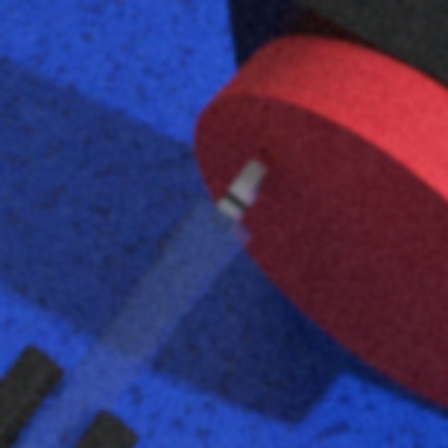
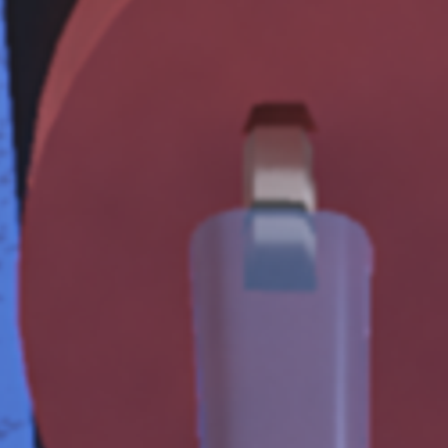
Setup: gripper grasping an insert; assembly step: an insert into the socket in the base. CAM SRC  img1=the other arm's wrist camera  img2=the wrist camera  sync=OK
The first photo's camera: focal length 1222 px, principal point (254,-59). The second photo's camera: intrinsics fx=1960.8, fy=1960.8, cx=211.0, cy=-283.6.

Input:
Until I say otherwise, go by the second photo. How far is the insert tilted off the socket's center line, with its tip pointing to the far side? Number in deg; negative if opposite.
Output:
-17
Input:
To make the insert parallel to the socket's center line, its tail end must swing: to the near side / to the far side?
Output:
near side
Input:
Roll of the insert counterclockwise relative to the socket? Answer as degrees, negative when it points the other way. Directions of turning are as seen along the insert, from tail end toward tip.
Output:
-3
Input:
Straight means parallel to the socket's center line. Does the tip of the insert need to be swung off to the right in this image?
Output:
No.
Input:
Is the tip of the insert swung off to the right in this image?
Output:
Yes.
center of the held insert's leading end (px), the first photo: (260,166)
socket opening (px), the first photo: (269,156)
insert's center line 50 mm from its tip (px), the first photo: (109,366)
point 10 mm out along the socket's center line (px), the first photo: (240,189)
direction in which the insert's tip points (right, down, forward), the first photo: [0.60, -0.75, 0.26]
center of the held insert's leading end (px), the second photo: (277,136)
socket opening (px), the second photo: (279,117)
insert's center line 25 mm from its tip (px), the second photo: (282,383)
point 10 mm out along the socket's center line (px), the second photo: (284,177)
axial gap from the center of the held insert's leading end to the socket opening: 2.9 mm
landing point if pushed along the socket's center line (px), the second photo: (276,120)
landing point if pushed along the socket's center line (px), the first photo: (269,156)
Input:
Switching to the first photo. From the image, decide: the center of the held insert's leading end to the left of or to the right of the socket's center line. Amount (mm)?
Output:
left, 0.2 mm
